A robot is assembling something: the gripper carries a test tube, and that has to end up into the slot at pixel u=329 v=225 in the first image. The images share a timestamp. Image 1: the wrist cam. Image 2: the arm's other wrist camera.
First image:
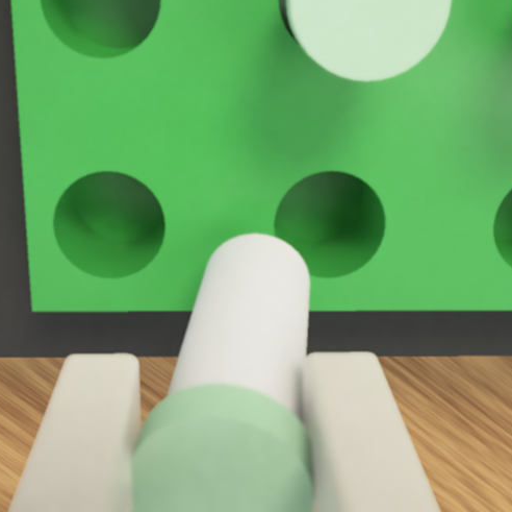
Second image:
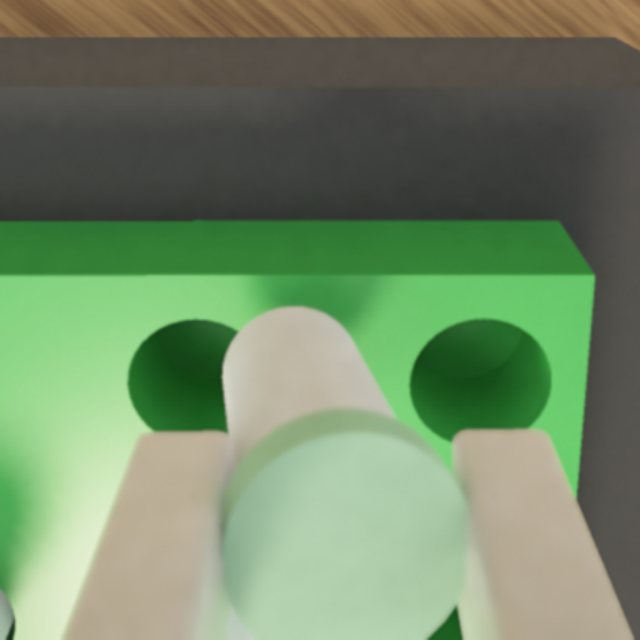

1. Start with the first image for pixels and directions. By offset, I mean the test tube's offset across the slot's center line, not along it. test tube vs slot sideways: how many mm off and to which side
17.7 mm, left
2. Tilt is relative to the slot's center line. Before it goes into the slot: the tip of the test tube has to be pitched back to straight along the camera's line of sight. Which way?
Away from the lens
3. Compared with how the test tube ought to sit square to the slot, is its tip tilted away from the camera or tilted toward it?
Toward it
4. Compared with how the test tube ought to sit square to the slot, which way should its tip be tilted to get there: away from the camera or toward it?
Away from the camera
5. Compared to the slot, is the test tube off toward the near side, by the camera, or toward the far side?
Toward the far side, 2.8 mm.
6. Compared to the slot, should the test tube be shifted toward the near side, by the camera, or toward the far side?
Toward the near side, 2.8 mm.
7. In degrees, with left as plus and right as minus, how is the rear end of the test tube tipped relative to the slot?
+10°
